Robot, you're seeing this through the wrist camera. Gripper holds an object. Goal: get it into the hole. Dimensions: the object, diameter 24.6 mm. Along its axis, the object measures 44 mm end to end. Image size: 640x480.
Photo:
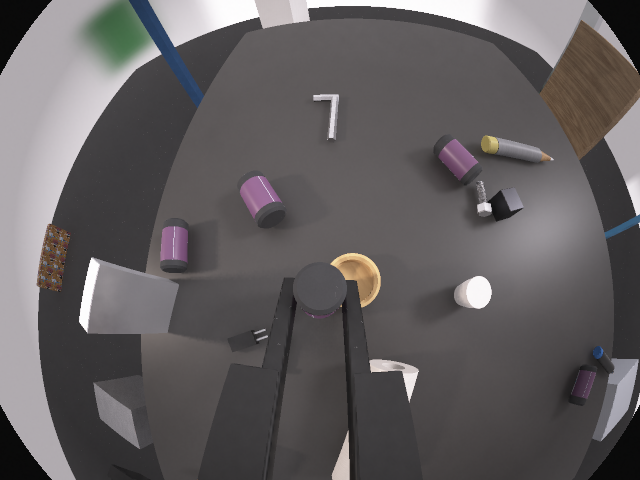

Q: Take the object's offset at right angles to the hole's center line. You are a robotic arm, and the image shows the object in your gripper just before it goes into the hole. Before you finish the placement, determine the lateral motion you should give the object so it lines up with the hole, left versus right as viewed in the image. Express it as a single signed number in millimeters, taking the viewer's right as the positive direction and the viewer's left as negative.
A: +21.3 mm
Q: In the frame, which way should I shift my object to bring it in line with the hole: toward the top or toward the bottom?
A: top
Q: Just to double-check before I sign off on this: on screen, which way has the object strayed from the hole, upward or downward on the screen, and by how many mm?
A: Downward, 11.9 mm
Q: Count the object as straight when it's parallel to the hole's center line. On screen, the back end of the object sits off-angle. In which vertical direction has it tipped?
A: Up
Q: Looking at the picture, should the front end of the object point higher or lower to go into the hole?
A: higher
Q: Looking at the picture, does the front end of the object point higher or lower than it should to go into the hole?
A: lower
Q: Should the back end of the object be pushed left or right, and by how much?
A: Left, 6°
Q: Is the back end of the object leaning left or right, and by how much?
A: Right, 6°
